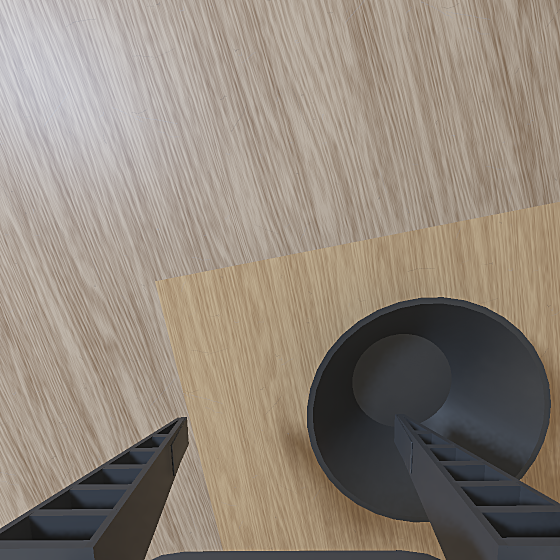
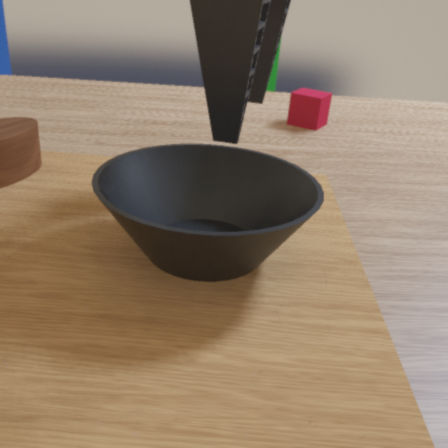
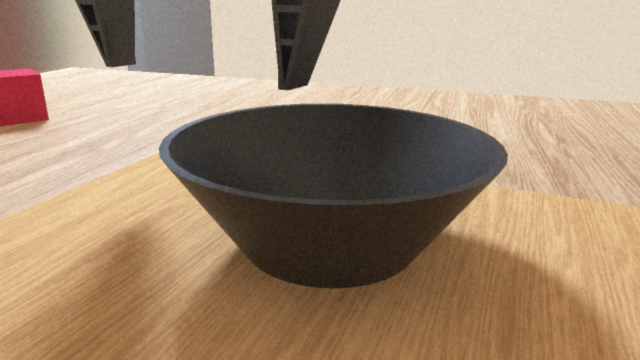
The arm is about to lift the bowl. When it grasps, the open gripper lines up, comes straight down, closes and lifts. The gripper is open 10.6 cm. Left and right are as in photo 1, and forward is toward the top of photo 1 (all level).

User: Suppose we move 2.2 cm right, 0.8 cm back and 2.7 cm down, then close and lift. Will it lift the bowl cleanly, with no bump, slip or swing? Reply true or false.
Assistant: false

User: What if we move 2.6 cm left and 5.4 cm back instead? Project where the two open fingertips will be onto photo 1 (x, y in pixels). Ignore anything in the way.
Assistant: (145, 523) and (341, 521)

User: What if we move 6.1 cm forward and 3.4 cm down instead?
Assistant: (200, 300) and (381, 296)

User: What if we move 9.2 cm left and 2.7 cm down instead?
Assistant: (48, 402) and (224, 399)

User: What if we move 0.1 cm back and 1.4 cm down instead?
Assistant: (195, 416) and (386, 414)

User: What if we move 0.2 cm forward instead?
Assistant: (187, 427) and (394, 424)

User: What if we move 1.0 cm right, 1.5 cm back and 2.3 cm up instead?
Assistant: (196, 490) and (431, 488)
